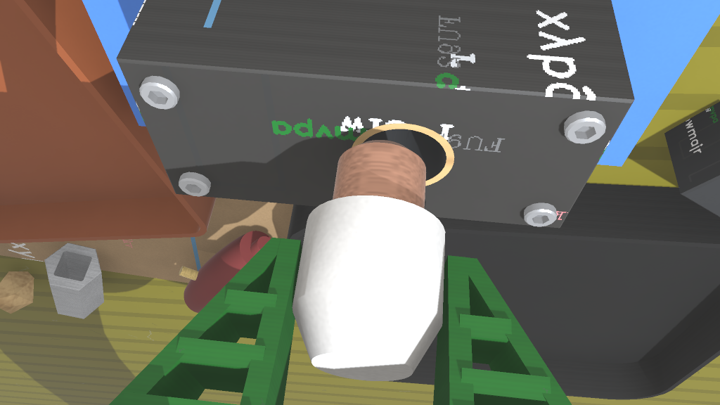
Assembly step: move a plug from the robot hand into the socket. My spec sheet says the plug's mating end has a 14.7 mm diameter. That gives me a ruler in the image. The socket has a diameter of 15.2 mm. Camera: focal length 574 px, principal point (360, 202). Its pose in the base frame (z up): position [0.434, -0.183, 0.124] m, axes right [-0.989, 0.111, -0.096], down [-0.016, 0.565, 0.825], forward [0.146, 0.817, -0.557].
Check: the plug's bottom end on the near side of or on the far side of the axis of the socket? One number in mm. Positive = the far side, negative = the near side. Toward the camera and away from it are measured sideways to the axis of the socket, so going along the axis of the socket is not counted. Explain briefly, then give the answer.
Tip at (382, 158), socket at (402, 158)
Gap along the axis ≈ 2.0 mm
Pushed straight in, it lands at (383, 149)
Its miss has a component of 7.6 px to the near side
Scale that way ≈ 3.69 px/mm
Offset = 7.6 / 3.69 = 2.1 mm
So: -2.1
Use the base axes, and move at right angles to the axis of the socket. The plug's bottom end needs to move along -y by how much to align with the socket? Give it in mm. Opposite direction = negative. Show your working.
Move right ≈ 3.2 mm, along [-0.99, 0.12, 0.00]
Move to the far side ≈ 2.0 mm, along [0.12, 0.99, 0.00]
y: 3.2 × 0.12 + 2.0 × 0.99 = 2.4 mm
So: -2.4
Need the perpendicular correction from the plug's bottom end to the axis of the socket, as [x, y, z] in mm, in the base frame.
[-3.0, 2.4, 0.0]
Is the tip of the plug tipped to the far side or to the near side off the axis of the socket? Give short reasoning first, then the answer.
If it were straight, the plug would be seen about 52° from end-on
It's seen about 55° from end-on
Its tail end leans 55 - 52 = 3° to the far side, so its tip points to the near side
So: Near side
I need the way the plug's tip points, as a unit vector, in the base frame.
[-0.01, -0.06, -1.00]
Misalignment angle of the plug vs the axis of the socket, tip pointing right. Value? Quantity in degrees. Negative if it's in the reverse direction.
0
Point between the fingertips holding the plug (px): (373, 257)
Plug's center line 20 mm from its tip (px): (372, 267)
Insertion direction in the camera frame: [0.10, -0.82, 0.56]
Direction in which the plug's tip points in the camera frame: [0.10, -0.85, 0.51]
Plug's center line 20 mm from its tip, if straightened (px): (373, 263)
